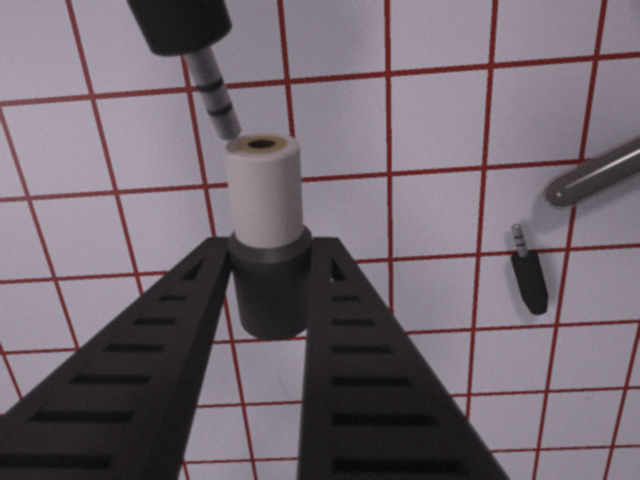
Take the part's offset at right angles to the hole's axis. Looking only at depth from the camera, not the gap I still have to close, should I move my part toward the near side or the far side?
Toward the far side.
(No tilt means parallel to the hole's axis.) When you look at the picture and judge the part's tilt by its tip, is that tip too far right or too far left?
The tip is too far right.
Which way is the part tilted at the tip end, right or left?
Right
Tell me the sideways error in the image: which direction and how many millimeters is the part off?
Left, 4 mm
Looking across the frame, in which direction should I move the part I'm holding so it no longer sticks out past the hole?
To the right.
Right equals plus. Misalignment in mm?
-4 mm
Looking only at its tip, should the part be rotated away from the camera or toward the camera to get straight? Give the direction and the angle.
Toward the camera, 14.0°
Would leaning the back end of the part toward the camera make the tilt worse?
Yes
